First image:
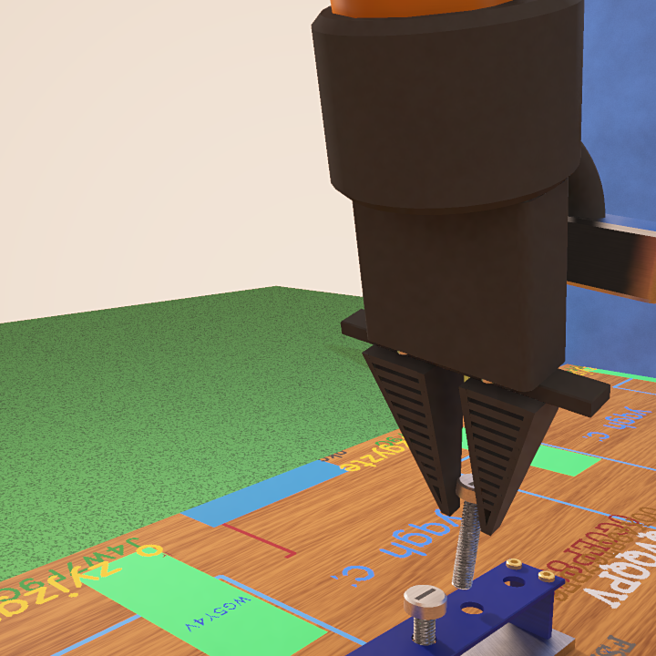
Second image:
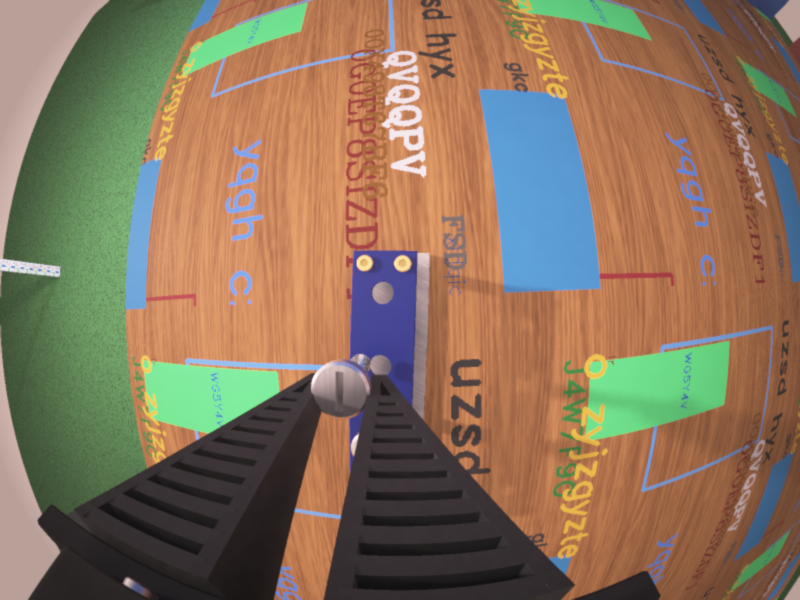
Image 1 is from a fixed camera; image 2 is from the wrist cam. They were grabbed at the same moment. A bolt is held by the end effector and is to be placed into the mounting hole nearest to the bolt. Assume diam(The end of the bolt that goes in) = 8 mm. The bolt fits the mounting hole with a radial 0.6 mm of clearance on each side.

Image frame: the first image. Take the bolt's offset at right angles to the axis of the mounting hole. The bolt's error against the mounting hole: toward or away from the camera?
Away

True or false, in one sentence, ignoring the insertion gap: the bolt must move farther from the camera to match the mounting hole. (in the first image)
False, it must not move farther from the camera.

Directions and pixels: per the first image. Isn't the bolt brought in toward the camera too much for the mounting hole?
No

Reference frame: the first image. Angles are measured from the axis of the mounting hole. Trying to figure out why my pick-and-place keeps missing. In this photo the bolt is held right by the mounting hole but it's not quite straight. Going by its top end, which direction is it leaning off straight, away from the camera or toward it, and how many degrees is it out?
Toward the camera, 3.5°

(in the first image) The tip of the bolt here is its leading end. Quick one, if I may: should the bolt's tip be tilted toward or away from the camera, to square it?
Toward

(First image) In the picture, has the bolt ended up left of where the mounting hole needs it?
Yes

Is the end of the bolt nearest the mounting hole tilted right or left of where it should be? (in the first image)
left
